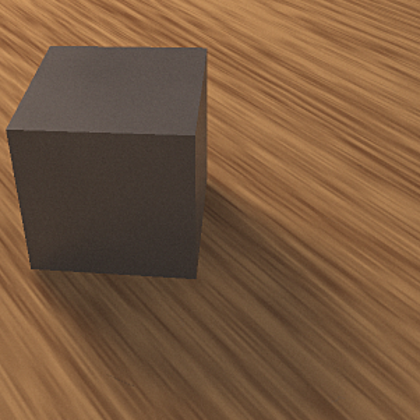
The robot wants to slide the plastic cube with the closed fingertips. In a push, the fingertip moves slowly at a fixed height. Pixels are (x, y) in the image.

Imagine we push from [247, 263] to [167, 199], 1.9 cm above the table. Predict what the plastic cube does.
It slides along with almost no turn.
